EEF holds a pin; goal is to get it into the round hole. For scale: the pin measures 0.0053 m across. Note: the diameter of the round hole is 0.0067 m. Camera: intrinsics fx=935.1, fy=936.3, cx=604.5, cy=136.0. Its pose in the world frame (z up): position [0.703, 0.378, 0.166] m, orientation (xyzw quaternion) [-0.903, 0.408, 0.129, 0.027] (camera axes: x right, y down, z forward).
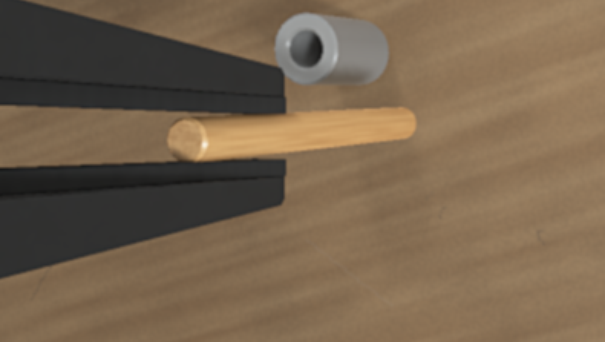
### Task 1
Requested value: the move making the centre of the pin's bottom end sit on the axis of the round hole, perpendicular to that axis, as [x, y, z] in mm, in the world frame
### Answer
[-3.5, 23.4, 0.0]

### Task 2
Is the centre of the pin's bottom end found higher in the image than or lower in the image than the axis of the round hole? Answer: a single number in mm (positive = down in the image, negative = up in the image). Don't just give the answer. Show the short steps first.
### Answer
Tip at (402, 123), round hole at (304, 49)
Gap along the axis ≈ 2.2 mm
Pushed straight in, it lands at (408, 122)
Its miss has a component of 74.0 px down in the image
Scale that way ≈ 5.75 px/mm
Offset = 74.0 / 5.75 = 12.9 mm
So: +12.9

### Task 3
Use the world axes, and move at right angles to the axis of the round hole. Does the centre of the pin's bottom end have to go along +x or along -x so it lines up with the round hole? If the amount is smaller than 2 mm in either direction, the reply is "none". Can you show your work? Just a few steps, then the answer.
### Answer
Move down in the image ≈ -12.9 mm, along [-0.75, -0.66, 0.00]
Move farther from the camera ≈ 19.9 mm, along [-0.66, 0.75, 0.00]
x: -12.9 × -0.75 + 19.9 × -0.66 = -3.5 mm
So: -x

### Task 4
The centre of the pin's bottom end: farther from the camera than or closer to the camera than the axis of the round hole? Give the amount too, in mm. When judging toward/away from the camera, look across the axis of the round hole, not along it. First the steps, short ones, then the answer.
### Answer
Tip at (402, 123), round hole at (304, 49)
Gap along the axis ≈ 2.2 mm
Pushed straight in, it lands at (408, 122)
Its miss has a component of 102.6 px closer to the camera
Scale that way ≈ 5.15 px/mm
Offset = 102.6 / 5.15 = 19.9 mm
So: 19.9 mm closer

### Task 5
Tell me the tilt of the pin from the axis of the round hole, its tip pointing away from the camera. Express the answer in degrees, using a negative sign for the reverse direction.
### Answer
+1

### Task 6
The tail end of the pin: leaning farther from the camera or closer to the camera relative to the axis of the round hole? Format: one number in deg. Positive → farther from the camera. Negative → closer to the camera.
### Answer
-1

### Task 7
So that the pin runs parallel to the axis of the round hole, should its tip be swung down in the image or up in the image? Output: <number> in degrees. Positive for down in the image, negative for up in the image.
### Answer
0

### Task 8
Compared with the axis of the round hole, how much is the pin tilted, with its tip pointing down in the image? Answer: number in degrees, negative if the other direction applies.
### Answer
0

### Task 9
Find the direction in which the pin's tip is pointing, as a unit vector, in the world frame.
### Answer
[-0.01, 0.01, -1.00]
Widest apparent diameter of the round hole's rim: 38 px
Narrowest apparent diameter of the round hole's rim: 33 px
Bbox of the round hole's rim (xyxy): [288, 30, 321, 68]
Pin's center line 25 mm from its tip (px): (324, 129)
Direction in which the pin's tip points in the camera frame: [0.24, -0.05, 0.97]
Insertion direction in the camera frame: [0.25, -0.06, 0.97]
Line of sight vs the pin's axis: 26°
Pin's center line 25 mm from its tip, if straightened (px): (322, 130)
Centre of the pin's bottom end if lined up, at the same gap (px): (297, 48)
